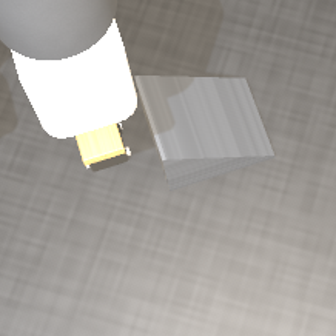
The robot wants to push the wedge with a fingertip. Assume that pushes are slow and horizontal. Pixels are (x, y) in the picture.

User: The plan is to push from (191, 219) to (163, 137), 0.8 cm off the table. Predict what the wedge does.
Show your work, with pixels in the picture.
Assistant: In the picture, it goes mostly up.
The center of mass is at (191, 128). Projected to the push's height, it's at (192, 134).
The push's line passes left of the center of mass.
Pushing up, left of the center of mass, turns it clockwise.
Answer: It slides, and turns clockwise by about 35° (seen from above).
